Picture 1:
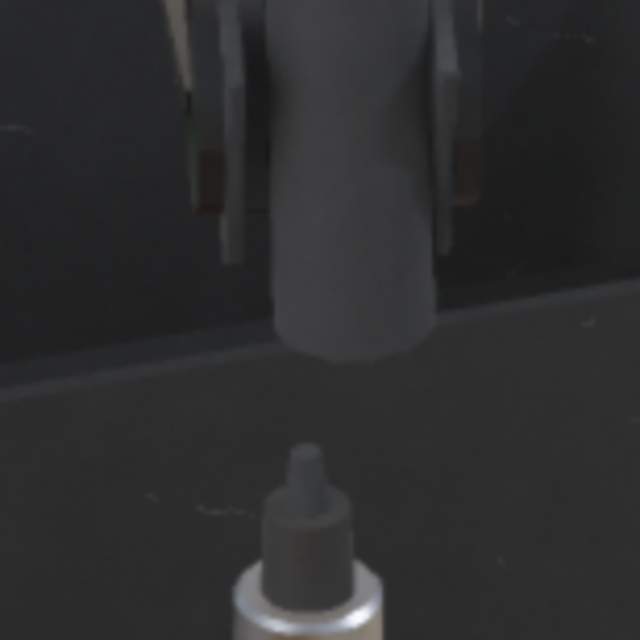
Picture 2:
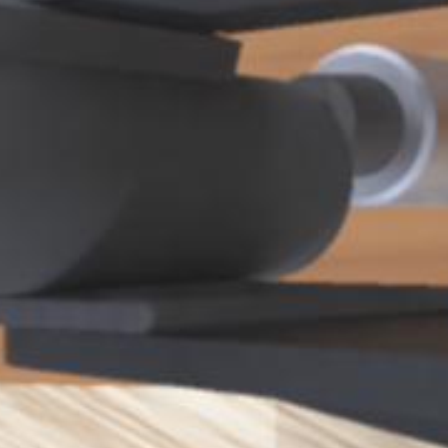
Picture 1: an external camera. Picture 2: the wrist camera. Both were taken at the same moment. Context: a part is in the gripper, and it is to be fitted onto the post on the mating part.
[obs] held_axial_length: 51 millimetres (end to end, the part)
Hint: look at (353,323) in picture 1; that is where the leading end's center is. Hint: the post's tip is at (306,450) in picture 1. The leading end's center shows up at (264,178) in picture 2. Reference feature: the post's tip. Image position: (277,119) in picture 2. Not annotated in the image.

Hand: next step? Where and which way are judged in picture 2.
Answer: Move the part 4.0 mm up in the image and 4.2 mm farther from the camera. Then push it straight on.
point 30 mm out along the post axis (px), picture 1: (300,122)
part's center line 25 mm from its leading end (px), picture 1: (348,47)
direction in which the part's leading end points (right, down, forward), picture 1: [0.02, 0.92, 0.39]
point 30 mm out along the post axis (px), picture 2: (30,101)
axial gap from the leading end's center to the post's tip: 9.3 mm
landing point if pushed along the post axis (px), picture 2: (328,179)
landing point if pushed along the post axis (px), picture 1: (355,423)
